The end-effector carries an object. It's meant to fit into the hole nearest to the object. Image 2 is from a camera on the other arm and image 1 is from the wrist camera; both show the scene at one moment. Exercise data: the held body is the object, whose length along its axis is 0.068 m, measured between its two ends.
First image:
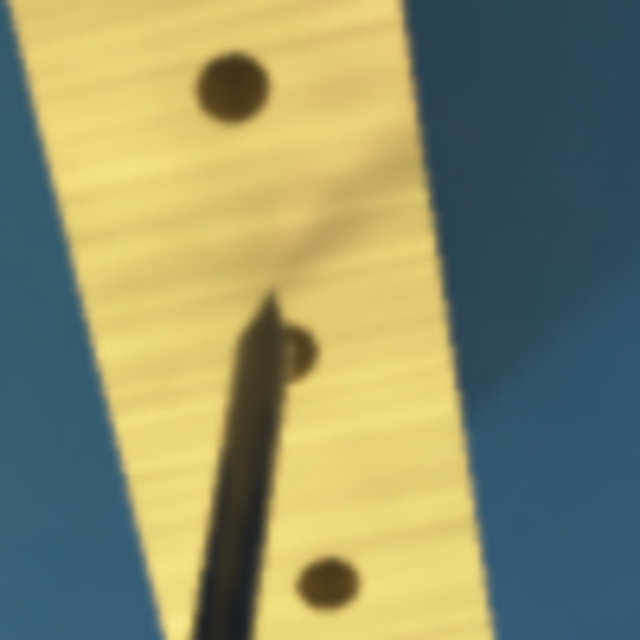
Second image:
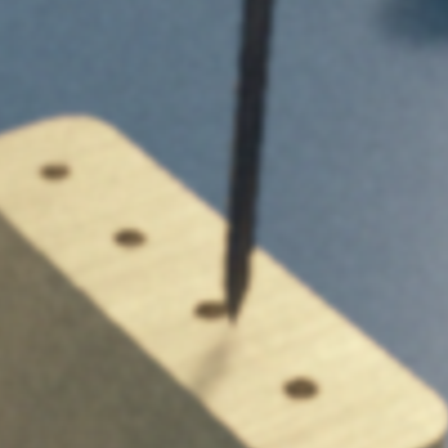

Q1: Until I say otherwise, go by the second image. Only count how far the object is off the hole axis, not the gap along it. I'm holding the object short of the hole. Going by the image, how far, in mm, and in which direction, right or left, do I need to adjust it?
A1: 2.2 mm, left
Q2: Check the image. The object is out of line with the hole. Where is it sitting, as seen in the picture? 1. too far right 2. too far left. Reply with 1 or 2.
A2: 1
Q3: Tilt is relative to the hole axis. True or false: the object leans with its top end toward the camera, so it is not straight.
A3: False
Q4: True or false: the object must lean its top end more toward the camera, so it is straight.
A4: True
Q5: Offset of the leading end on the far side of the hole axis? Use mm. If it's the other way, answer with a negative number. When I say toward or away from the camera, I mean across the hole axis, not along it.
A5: -3.1
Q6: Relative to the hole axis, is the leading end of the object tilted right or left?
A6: left
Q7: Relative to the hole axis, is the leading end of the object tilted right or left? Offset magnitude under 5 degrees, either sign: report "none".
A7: none
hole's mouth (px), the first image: [284, 354]
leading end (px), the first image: [271, 295]
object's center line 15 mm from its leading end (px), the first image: [245, 479]
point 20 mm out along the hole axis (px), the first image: [308, 555]
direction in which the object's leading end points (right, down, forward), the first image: [0.15, -0.75, 0.64]
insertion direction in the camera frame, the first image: [0.01, -0.63, 0.77]
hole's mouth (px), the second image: [211, 310]
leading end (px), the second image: [232, 327]
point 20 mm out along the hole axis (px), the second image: [212, 141]
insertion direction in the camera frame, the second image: [0.00, 0.89, 0.45]
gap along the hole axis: 0.2 mm
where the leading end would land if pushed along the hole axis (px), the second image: [232, 328]
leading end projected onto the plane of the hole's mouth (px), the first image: [271, 293]
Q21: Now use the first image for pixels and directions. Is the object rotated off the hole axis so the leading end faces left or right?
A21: right
